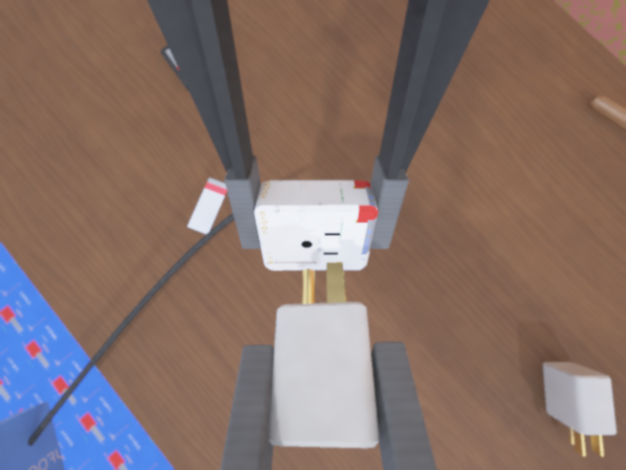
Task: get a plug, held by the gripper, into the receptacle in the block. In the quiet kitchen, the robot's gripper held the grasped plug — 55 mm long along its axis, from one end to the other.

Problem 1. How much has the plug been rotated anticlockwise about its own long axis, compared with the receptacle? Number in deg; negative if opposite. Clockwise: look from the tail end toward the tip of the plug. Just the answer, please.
7.9
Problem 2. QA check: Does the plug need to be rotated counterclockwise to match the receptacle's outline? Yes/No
No
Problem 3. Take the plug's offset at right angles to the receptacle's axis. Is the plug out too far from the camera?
No
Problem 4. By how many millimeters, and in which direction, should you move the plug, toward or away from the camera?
2 mm away from the camera
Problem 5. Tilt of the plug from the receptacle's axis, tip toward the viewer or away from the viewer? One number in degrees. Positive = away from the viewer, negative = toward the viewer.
-13.3
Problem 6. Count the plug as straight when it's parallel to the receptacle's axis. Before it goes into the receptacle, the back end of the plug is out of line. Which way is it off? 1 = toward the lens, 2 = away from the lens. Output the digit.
2
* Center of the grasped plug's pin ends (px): (323, 269)
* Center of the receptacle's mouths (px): (320, 244)
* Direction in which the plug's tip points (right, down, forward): [0.00, -0.85, 0.52]
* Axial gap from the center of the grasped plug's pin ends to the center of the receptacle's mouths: 0.015 m
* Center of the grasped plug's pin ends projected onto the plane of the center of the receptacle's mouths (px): (321, 241)
